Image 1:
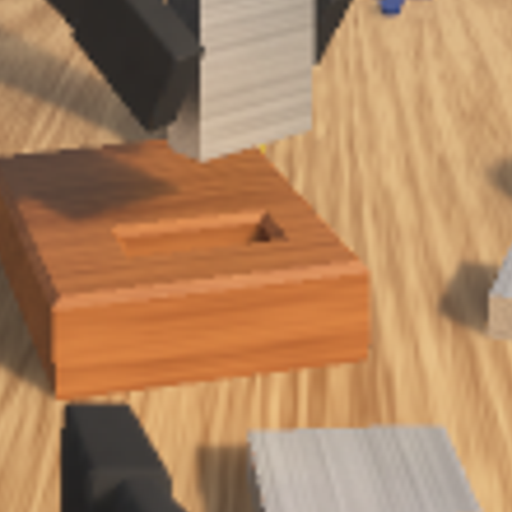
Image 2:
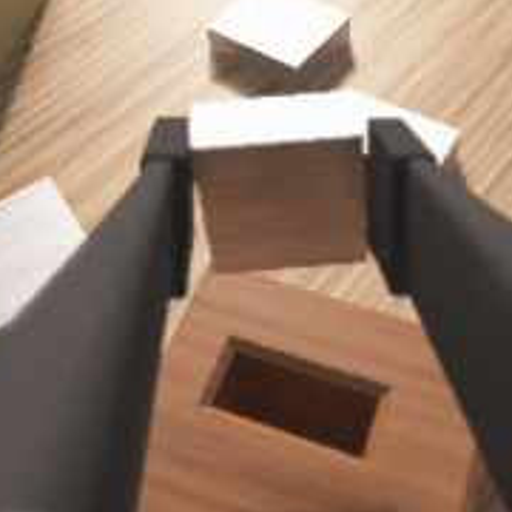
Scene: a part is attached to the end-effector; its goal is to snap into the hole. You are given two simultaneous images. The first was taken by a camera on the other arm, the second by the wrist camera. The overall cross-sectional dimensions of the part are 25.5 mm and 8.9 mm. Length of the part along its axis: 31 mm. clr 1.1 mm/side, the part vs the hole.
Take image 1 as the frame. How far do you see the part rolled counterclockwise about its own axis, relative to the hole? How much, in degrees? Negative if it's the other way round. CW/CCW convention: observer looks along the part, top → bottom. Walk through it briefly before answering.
Across its bottom, its midline runs from x=184, y=155 to x=295, y=124
Matched to the hole, that would run from x=171, y=147 to x=309, y=132
So it's rolled about 23° counterclockwise
=> 23
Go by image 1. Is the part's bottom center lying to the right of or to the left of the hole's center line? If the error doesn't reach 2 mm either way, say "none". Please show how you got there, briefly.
Bottom at x=241, y=139, hole at x=198, y=233
Gap along the axis ≈ 23.1 mm
Pushed straight in, it lands at x=241, y=258
Its miss has a component of 42.8 px right
Scale that way ≈ 5.41 px/mm
Offset = 42.8 / 5.41 = 7.9 mm
=> right
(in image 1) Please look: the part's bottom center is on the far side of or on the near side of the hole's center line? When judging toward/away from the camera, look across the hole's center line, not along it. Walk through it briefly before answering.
Image 1: bottom at x=241, y=139, hole at x=198, y=233
Image 2: bottom at x=289, y=246, hole at x=294, y=396
Let g be the gap along the axis, d the offset away from image 1's camera, and s the offset to the right in image 1
s ≈ 7.9 mm
In image 1 it looks 16.5 mm out along the axis: 0.92 g + 0.4 d - 0.01 s = 16.5
In image 2 it looks 23.1 mm out along the axis: 0.48 g - 0.65 d + 0.59 s = 23.1
Solving: g = 23.0 mm, d = -11.4 mm
=> near side
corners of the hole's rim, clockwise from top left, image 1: x=120, y=230, x=259, y=214, x=277, y=236, x=134, y=252
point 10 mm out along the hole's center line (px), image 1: x=197, y=184
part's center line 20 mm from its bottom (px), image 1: x=241, y=31
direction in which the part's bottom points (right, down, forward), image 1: [0.04, 0.94, 0.34]
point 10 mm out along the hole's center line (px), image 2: x=291, y=365
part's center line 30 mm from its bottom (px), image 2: x=275, y=124
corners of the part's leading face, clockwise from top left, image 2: x=215, y=230, x=361, y=219, x=367, y=263, x=214, y=275
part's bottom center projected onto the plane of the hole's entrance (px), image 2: x=297, y=323
